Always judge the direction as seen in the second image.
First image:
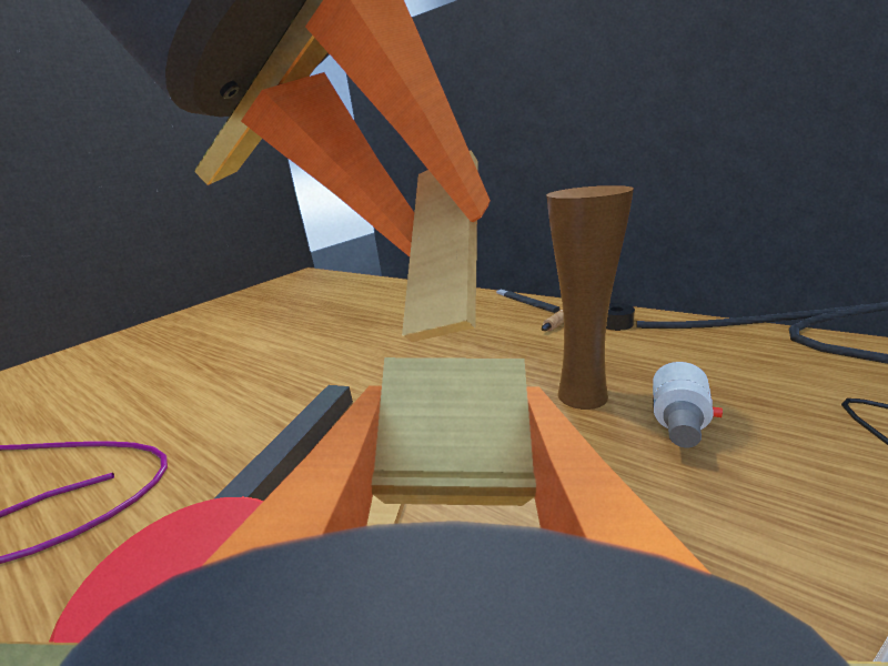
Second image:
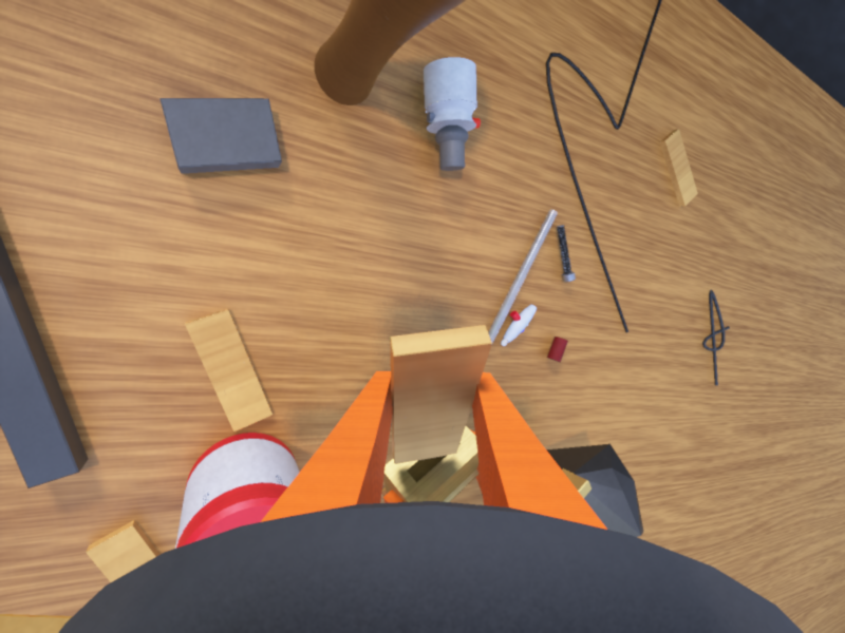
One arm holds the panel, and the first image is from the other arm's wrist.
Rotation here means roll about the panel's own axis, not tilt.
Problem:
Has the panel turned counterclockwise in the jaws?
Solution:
yes
